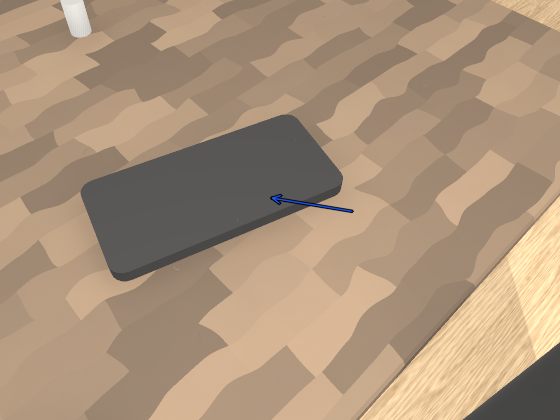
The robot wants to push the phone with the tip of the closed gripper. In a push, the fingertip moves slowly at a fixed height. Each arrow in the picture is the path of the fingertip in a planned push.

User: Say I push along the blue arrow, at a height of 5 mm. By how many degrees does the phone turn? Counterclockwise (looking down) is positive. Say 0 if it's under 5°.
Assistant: 10
